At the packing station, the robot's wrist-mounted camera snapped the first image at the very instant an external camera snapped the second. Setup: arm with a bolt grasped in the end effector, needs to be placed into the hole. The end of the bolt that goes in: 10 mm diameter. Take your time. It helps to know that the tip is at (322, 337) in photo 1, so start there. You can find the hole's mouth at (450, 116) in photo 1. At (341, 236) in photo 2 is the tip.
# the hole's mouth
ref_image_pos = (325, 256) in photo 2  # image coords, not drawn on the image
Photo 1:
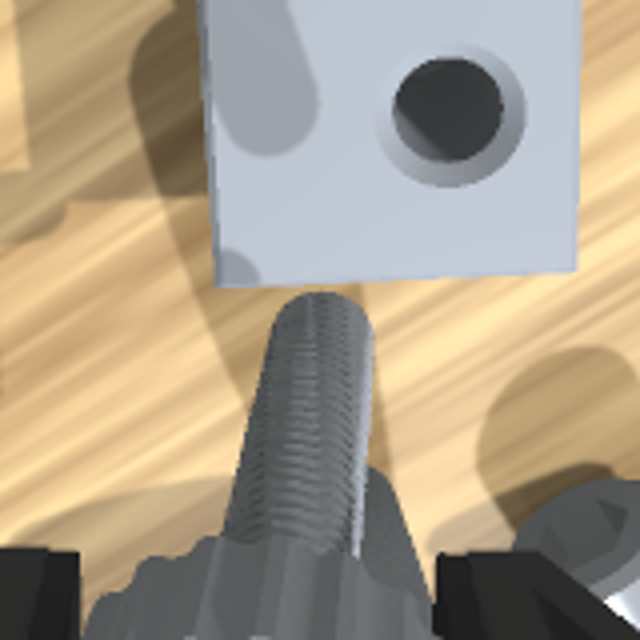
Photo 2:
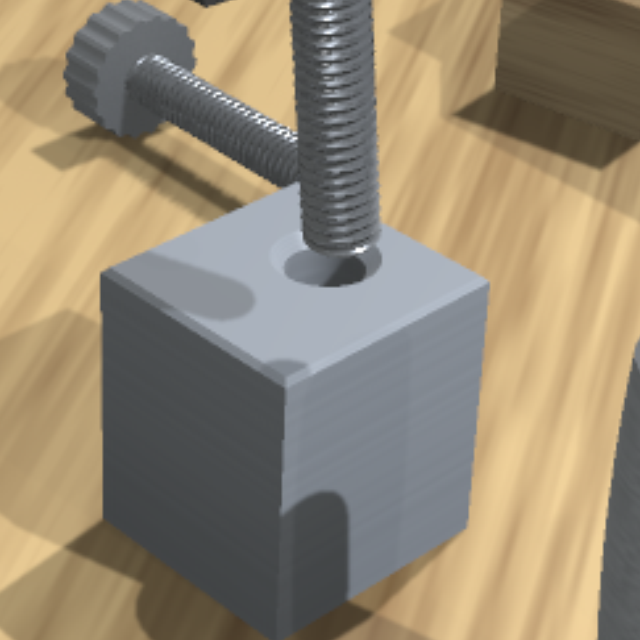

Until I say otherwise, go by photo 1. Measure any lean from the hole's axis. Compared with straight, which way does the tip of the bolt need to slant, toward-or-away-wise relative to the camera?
Toward the camera
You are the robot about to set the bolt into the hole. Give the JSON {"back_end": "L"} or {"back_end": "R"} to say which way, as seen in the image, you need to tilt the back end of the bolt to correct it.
{"back_end": "R"}
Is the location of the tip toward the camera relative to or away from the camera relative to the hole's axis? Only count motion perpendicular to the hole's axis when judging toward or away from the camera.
away
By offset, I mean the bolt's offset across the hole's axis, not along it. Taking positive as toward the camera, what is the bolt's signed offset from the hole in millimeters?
-13.1 mm
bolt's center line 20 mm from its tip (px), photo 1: (306, 443)
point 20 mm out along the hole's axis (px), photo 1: (478, 181)
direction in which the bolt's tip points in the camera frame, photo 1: [0.11, -0.29, 0.95]
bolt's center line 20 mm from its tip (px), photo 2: (335, 98)
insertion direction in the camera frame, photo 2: [-0.01, 0.86, 0.52]
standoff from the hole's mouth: 16.1 mm
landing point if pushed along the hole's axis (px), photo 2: (335, 344)
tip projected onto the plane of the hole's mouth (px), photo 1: (316, 270)
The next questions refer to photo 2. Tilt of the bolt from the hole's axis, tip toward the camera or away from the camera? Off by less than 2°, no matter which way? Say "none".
away
